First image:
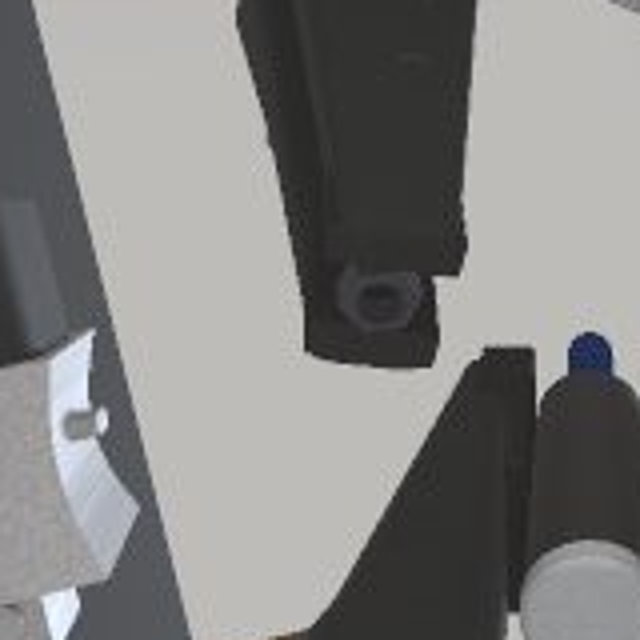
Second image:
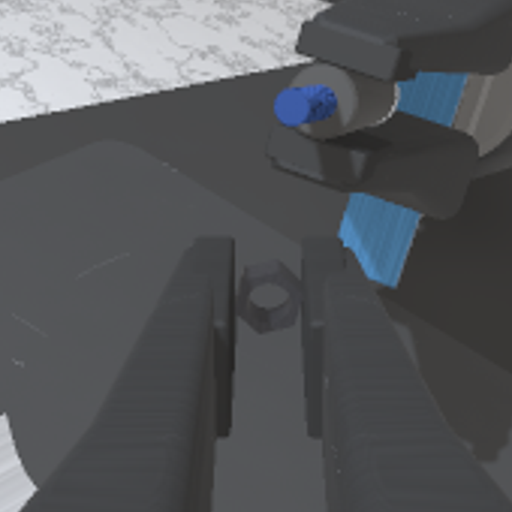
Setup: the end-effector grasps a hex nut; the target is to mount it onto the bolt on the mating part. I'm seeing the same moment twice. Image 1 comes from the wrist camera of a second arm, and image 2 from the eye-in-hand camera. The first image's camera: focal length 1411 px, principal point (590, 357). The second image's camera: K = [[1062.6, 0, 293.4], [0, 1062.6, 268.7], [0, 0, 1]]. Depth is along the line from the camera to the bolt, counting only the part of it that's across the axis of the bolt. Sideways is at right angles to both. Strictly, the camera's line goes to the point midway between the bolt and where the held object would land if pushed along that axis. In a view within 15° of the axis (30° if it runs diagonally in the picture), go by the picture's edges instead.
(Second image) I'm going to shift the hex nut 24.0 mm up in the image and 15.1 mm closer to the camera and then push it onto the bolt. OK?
No. Tilt the hex nut's rear end 19° up in the image and 9° farther from the camera, pivoting on its leading end. Then make that move, and guide it straight on.
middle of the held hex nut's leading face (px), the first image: (380, 304)
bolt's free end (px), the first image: (590, 351)
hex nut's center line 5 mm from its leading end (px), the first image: (378, 280)
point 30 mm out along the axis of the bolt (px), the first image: (590, 273)
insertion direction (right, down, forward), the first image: [0.00, 0.40, -0.92]
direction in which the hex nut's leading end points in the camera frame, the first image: [0.14, 0.68, -0.72]
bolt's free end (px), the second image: (291, 107)
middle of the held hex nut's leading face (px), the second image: (268, 289)
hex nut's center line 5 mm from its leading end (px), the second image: (268, 303)
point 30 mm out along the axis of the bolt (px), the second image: (230, 118)
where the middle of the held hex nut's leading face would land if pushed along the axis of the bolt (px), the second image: (273, 285)
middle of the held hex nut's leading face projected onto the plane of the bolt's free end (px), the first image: (377, 312)
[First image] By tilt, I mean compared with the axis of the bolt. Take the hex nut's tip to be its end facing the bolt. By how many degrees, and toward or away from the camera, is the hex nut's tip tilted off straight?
18 degrees, away from the camera.
